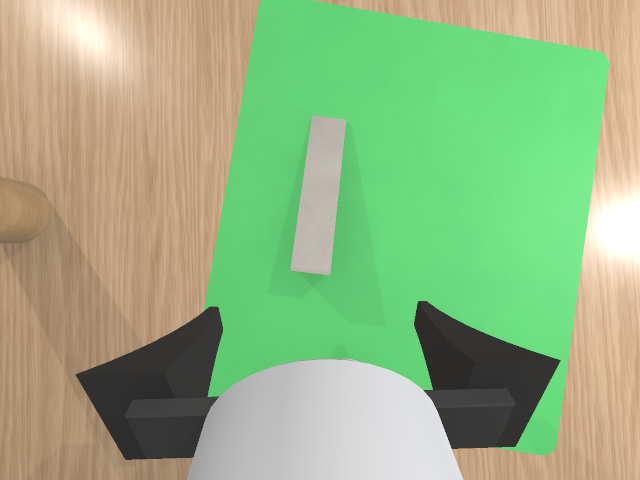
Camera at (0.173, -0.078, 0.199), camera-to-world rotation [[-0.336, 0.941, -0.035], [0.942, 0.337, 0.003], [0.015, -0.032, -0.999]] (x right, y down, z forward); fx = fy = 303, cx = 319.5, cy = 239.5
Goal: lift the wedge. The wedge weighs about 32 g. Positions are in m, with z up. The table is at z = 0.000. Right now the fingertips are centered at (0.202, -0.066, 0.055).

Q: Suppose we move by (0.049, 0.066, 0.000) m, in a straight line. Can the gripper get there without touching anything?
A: Yes

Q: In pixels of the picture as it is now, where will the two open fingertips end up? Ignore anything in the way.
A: (317, 466) and (513, 459)

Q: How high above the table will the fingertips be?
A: 0.055 m

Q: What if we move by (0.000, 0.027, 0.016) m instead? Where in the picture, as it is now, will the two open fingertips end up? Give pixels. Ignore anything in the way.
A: (269, 347) and (487, 341)

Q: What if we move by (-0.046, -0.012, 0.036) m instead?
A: (202, 207) and (458, 201)

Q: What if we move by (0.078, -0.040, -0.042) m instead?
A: (135, 402) and (289, 398)

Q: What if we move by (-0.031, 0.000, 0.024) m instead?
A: (229, 257) and (460, 251)

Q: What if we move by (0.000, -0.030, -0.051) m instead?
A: (201, 284) and (345, 280)

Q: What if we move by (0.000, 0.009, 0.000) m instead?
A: (238, 324) and (433, 318)

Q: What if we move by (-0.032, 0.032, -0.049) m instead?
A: (309, 269) and (453, 265)
